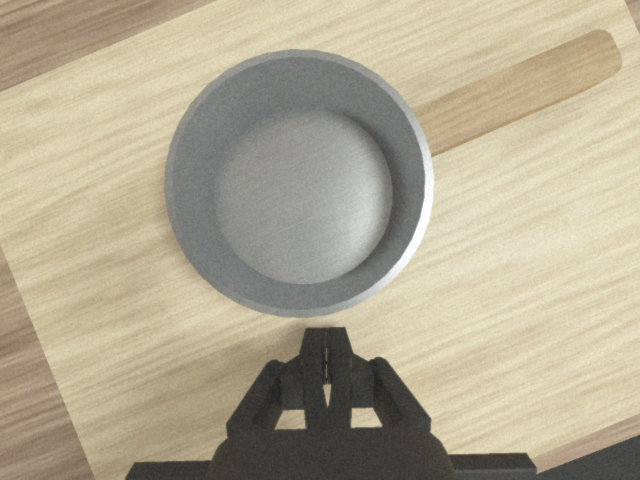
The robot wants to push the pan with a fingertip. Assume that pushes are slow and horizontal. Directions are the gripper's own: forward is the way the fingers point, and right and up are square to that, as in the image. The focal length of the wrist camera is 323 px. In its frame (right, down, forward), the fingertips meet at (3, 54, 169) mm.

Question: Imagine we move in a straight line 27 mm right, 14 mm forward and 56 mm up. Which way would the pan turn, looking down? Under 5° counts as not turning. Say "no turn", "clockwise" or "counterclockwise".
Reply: counterclockwise

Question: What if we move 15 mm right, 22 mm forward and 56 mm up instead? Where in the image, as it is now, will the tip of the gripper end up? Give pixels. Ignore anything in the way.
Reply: (350, 228)

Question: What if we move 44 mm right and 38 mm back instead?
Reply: (434, 389)
